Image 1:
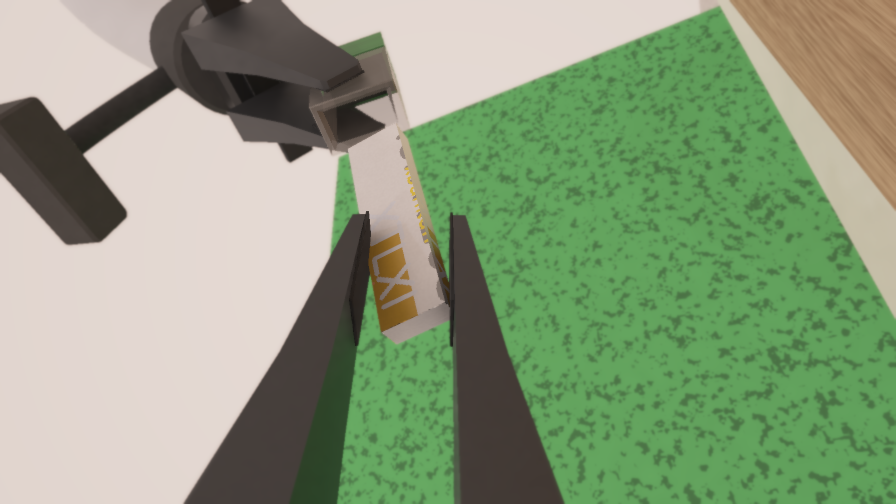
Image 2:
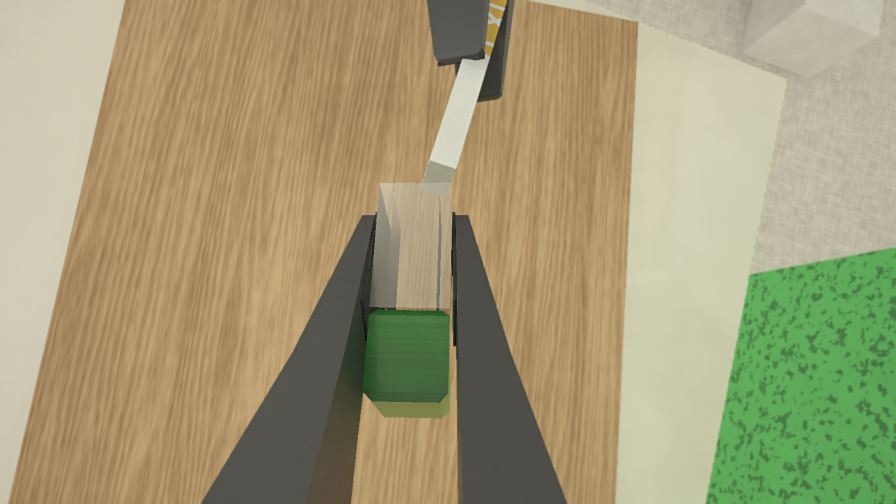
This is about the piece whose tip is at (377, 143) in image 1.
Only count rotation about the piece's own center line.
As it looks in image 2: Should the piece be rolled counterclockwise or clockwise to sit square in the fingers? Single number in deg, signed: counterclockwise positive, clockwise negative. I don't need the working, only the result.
+26

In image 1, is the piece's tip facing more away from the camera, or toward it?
Away

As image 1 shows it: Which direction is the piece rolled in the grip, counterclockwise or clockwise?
Counterclockwise

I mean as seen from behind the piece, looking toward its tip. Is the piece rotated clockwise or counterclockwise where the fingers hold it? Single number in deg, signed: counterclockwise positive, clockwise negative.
+26
